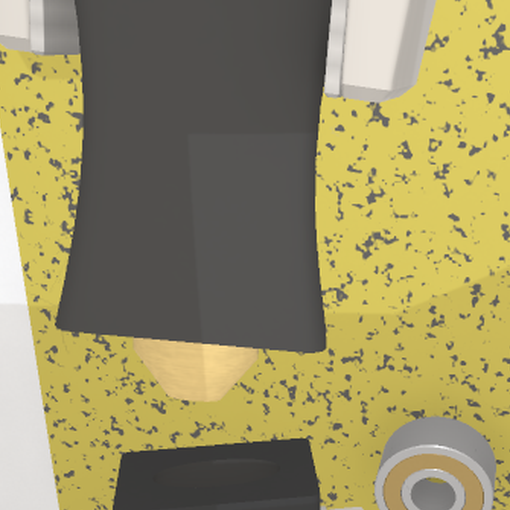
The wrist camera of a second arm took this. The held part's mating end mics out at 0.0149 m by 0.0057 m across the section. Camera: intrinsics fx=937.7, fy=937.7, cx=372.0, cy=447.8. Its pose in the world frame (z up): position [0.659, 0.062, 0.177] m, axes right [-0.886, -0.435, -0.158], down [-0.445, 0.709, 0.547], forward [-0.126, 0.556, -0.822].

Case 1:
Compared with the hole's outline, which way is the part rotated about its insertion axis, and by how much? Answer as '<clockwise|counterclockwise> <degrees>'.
clockwise 5
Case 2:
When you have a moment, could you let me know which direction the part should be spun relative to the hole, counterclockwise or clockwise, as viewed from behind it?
Counterclockwise
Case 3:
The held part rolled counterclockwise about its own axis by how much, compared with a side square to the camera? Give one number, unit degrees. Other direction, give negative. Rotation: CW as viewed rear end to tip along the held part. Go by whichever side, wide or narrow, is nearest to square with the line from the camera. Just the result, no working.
-5
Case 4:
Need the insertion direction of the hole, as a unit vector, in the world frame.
[-0.46, 0.88, 0.10]
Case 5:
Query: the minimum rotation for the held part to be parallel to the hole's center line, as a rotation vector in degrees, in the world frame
[-3, -2, 7]
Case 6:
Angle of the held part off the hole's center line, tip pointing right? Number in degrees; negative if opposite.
-8
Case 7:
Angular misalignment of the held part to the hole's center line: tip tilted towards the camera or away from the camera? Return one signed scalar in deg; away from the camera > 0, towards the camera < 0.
-1
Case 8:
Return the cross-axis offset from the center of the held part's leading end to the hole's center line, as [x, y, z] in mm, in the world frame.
[-1.6, -0.8, -0.4]
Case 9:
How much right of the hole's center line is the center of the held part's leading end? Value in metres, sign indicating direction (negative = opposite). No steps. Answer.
-0.002
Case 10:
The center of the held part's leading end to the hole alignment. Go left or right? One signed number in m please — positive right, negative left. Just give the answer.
0.002
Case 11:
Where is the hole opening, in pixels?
(217, 472)
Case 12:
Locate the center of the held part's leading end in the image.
(194, 397)
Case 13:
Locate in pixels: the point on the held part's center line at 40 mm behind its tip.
(208, 45)
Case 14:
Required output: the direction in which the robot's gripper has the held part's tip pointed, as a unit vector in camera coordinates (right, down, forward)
[-0.12, 0.90, 0.42]
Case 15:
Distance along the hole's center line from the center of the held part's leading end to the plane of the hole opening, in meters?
0.011 m
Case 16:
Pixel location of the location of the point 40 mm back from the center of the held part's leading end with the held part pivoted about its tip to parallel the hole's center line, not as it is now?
(156, 43)
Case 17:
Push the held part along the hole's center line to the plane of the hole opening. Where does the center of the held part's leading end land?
(202, 473)
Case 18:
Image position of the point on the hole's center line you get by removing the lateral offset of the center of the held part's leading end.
(209, 396)
